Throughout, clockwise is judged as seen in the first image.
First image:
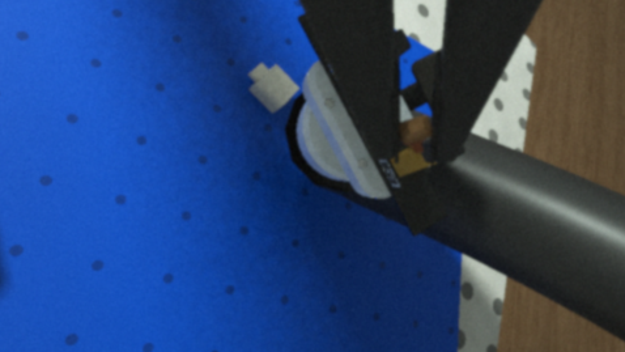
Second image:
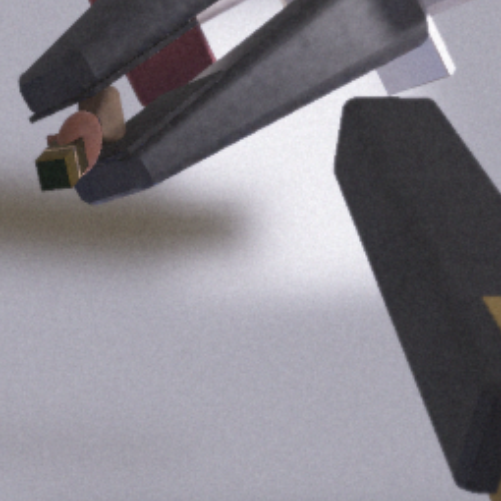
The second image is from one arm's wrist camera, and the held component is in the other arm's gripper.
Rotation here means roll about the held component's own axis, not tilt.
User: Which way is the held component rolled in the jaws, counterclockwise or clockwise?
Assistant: counterclockwise

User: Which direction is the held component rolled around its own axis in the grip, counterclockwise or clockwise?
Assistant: counterclockwise
